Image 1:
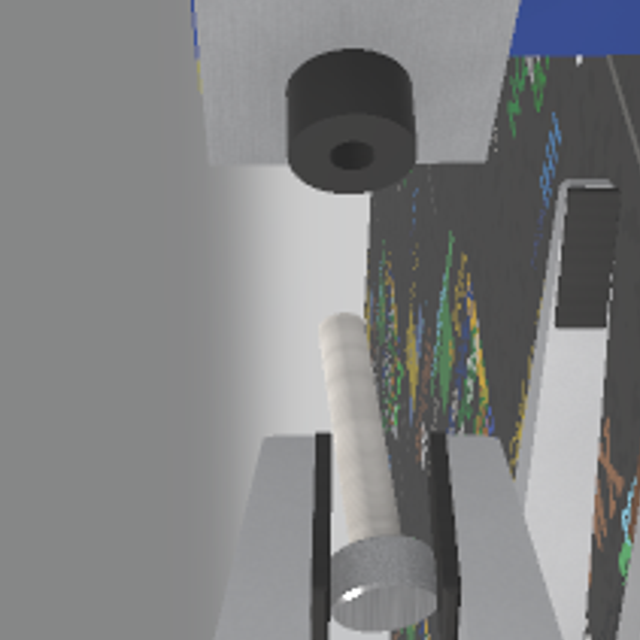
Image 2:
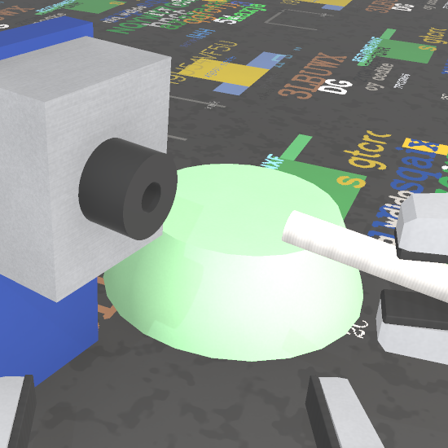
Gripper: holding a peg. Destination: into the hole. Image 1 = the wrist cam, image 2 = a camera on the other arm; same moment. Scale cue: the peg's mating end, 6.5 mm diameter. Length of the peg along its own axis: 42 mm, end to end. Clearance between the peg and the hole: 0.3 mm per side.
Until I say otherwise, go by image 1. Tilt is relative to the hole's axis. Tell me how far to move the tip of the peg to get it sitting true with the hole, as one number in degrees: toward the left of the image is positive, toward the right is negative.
-5°

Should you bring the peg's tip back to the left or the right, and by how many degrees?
The right, 5°

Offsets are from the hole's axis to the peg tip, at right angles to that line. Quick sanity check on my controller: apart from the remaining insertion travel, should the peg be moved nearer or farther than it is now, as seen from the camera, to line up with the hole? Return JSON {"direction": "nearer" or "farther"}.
{"direction": "farther"}

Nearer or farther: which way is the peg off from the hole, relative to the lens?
Nearer

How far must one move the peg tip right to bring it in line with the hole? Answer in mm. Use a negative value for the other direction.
2.9

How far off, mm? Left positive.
2.9 mm

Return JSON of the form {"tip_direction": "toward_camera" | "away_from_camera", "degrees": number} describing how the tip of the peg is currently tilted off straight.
{"tip_direction": "away_from_camera", "degrees": 7}

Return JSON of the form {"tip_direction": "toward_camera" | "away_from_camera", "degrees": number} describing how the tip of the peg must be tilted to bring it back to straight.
{"tip_direction": "toward_camera", "degrees": 7}
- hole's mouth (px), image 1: (352, 156)
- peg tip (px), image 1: (341, 327)
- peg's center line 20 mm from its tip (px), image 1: (361, 450)
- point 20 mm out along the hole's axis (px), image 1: (359, 266)
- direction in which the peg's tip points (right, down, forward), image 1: [-0.13, -0.78, 0.61]
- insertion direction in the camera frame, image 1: [-0.04, -0.86, 0.51]
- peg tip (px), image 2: (288, 225)
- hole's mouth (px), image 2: (151, 197)
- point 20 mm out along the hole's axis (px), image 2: (228, 226)
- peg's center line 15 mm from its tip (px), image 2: (361, 252)
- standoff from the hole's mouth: 31.9 mm
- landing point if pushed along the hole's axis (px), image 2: (159, 180)
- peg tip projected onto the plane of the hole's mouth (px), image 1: (332, 144)

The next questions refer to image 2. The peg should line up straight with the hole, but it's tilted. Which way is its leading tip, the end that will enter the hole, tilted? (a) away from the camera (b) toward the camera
b

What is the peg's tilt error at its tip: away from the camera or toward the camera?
The tip is off by 9° toward the camera.
